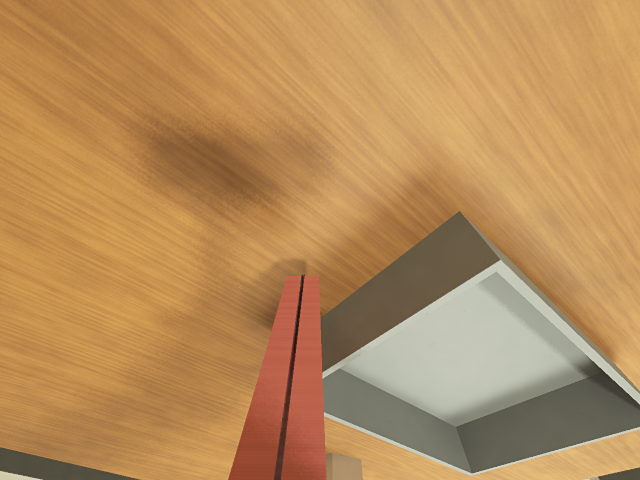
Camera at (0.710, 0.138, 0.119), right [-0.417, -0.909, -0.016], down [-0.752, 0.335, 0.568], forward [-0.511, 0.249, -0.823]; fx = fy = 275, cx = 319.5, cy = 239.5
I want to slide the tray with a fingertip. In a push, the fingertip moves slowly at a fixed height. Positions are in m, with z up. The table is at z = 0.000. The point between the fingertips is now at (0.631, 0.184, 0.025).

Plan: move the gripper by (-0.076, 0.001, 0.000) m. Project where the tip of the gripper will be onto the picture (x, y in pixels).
(358, 368)

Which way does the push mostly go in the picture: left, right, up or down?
down

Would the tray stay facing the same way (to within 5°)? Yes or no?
No
